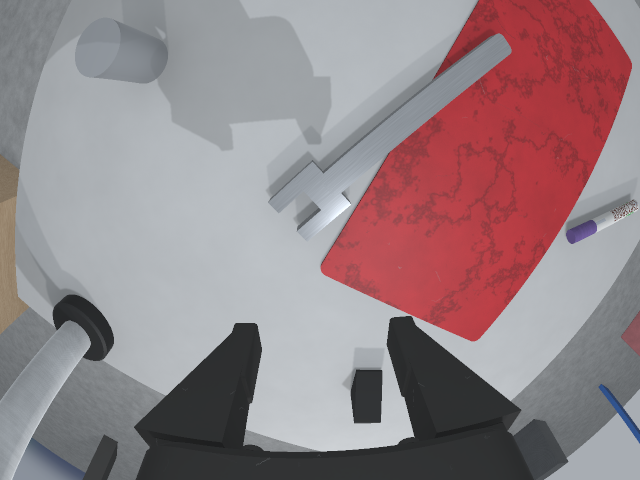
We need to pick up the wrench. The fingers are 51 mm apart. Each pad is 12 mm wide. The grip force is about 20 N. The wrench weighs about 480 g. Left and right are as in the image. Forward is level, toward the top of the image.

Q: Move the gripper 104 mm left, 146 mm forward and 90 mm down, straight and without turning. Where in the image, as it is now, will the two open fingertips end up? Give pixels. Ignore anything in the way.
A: (124, 45) and (192, 26)

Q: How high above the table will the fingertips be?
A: 47 mm

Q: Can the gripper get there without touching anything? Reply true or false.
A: false

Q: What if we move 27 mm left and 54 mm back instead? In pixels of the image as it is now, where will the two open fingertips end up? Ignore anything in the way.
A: (223, 410) and (320, 412)

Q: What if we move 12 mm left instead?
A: (230, 336) and (357, 333)
